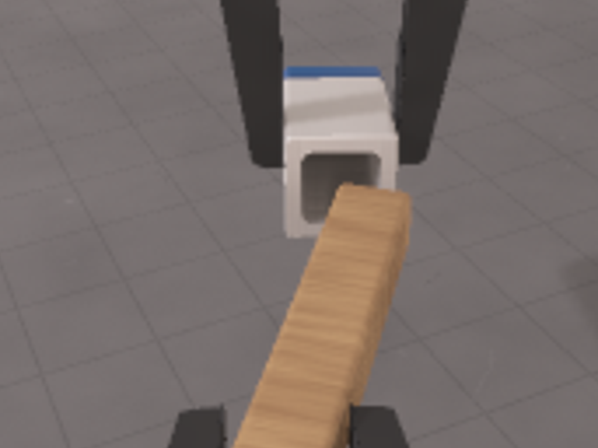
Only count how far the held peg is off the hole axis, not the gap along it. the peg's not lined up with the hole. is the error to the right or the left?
to the right

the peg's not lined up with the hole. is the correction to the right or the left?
to the left

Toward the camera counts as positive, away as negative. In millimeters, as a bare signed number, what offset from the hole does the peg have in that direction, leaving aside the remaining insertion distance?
-1.4

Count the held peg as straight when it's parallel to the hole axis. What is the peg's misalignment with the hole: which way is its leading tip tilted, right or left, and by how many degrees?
Right, 18 degrees

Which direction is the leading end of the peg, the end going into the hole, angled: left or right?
right

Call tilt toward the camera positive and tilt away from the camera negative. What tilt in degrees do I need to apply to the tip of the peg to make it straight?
-7°
